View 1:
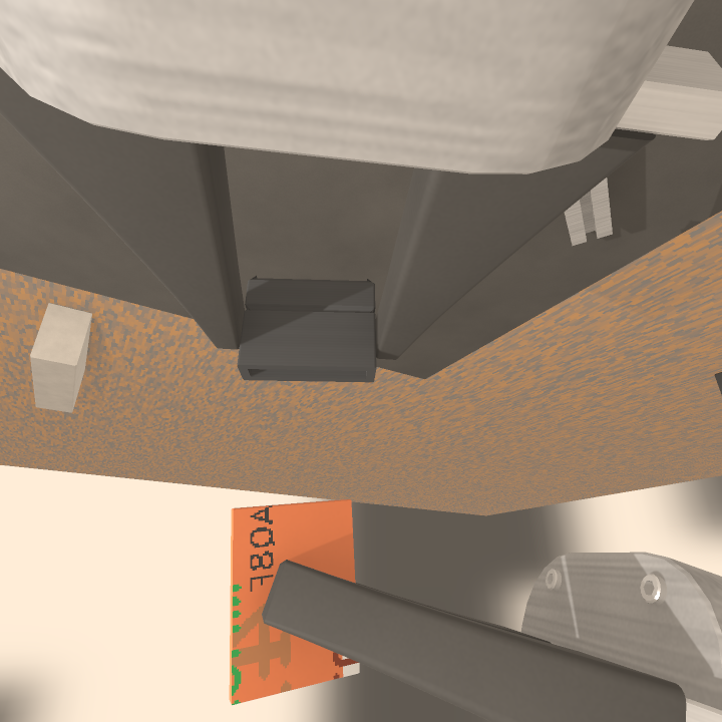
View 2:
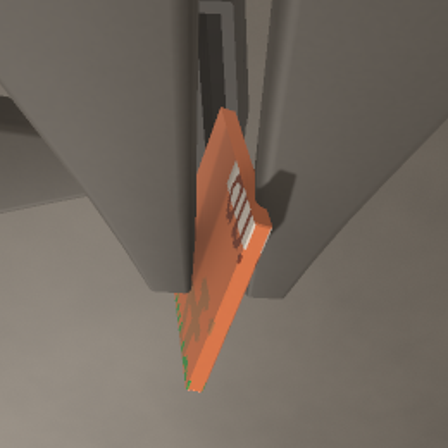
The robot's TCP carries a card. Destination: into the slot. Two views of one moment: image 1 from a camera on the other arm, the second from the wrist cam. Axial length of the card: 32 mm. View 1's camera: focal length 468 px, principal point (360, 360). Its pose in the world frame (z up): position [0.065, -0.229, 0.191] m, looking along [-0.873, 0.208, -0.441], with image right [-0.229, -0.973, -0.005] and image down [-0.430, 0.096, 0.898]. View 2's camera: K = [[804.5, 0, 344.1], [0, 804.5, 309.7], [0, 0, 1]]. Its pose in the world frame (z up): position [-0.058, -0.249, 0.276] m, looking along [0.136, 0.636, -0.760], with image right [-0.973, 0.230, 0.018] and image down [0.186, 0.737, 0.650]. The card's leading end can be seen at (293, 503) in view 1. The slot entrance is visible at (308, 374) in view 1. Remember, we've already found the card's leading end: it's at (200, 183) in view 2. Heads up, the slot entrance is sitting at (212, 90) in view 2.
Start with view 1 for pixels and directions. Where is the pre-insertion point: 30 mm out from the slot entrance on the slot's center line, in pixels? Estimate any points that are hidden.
(300, 514)
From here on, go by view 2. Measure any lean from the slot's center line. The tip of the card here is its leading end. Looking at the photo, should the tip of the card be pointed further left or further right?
It should be pointed further right.
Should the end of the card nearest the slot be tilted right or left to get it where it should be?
right
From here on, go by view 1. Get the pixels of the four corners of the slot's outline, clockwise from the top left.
(247, 369), (366, 371), (365, 378), (250, 376)
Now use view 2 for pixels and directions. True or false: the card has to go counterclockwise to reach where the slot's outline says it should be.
True.
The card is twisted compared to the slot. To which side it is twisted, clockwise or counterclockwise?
Clockwise
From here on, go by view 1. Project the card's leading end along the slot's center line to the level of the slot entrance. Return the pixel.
(301, 375)
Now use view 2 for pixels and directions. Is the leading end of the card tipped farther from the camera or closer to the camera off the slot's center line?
Farther
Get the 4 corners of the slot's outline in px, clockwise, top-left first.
(195, 12), (220, 13), (228, 158), (205, 157)
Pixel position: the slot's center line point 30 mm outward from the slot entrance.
(190, 182)
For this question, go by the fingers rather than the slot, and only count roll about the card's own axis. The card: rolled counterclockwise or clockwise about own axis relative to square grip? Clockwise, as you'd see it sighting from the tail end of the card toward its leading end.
Clockwise
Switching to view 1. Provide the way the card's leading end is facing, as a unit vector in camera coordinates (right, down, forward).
[-0.06, -0.97, 0.24]
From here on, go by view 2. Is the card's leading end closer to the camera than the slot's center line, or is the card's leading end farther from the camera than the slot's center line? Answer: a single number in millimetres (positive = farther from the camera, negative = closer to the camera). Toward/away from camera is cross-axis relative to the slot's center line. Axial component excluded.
1.2
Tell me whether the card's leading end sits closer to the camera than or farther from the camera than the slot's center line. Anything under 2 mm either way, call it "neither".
neither
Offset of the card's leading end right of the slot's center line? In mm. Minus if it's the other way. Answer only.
1.5
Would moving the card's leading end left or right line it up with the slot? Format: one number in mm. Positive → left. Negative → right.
1.5
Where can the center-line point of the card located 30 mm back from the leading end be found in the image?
(224, 303)
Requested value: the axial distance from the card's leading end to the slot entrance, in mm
27.8 mm
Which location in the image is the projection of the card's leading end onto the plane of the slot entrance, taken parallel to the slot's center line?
(219, 98)
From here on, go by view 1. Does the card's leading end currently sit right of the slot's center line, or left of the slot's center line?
Left
